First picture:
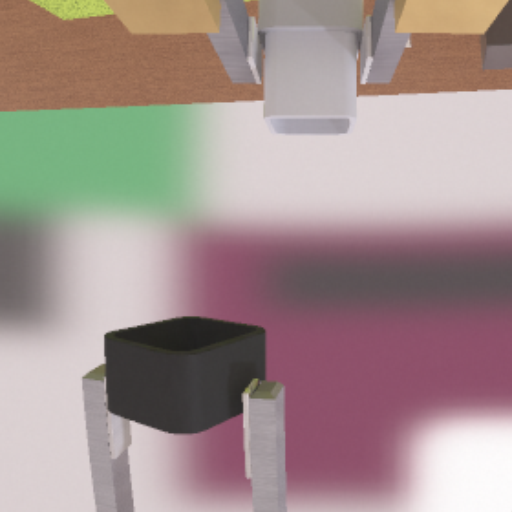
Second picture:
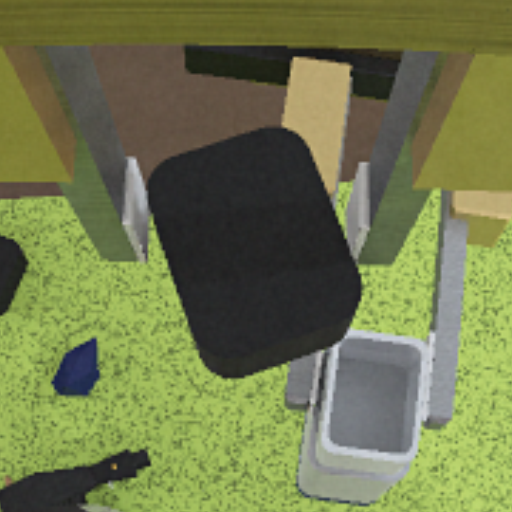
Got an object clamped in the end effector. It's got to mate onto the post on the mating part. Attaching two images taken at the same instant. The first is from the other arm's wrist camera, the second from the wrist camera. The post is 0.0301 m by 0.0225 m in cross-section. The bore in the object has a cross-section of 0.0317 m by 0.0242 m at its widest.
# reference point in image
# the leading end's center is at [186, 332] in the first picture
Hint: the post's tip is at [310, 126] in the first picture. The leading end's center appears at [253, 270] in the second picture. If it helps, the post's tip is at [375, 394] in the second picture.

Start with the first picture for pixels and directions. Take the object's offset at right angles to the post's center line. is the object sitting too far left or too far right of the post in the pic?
too far left

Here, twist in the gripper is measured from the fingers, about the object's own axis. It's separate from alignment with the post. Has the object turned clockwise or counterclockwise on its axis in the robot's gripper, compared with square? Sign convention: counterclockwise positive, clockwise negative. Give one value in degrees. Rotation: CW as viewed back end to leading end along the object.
20.6

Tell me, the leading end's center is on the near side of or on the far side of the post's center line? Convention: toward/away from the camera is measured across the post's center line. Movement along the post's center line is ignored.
Near side

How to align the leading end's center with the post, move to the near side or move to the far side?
Far side

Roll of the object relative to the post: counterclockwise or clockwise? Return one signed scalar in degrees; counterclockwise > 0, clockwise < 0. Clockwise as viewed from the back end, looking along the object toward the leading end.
28.1

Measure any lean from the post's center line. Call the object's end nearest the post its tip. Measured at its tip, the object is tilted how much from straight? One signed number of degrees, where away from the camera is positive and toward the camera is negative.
-3.3°
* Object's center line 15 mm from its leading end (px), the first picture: [188, 389]
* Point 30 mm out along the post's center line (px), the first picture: [310, 243]
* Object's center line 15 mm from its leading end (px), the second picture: [252, 245]
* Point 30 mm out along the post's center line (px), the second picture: [394, 363]
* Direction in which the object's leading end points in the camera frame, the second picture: [-0.01, 0.27, 0.96]
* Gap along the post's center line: 52.8 mm
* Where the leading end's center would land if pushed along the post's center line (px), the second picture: [251, 346]
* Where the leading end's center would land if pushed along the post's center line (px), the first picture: [189, 121]

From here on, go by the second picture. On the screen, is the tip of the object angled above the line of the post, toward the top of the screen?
Yes
